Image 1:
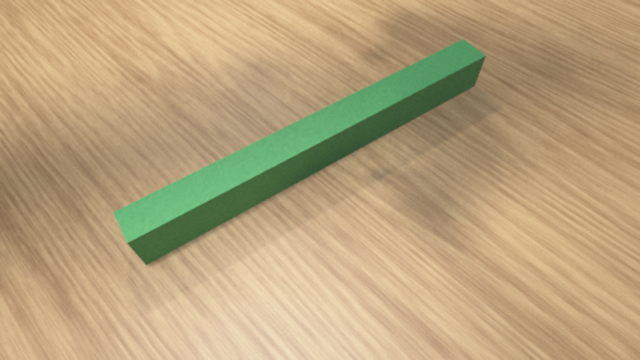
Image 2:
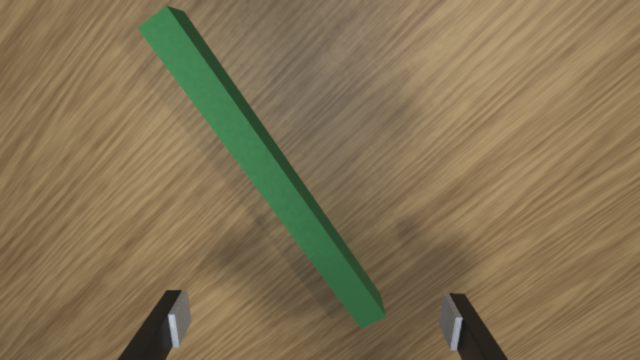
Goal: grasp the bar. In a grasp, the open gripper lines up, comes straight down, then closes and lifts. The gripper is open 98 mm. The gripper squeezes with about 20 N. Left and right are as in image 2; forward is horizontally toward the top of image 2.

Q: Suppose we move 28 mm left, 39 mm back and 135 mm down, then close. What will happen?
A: It swings in the fingers, since they grip too far from its center of mass.

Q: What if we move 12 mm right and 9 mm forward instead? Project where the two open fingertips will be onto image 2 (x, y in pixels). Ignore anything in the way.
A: [217, 285] and [473, 288]

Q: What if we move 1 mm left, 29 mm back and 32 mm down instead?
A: [216, 312] and [411, 314]

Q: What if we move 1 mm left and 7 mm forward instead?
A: [185, 290] and [440, 293]
